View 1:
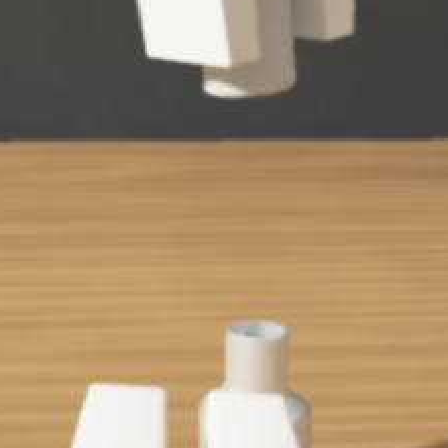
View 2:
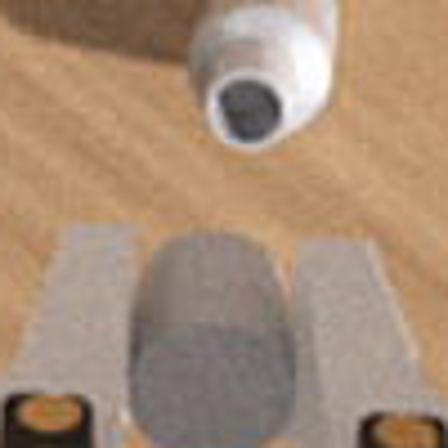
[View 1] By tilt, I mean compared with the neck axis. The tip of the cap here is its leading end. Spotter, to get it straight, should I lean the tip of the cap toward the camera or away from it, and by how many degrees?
Toward the camera, 5°
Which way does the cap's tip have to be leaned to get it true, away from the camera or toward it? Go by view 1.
Toward
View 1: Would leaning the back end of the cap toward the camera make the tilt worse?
Yes
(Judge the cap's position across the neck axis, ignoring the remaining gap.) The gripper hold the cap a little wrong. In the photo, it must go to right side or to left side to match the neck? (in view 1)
Right side
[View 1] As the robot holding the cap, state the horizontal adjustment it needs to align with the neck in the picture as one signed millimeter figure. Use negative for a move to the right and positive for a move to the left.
-2.7 mm
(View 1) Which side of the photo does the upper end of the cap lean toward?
The left.
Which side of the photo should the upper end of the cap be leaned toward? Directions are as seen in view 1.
The right.
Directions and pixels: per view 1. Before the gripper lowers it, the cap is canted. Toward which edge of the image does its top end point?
Left
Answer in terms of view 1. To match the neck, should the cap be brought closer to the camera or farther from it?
Closer
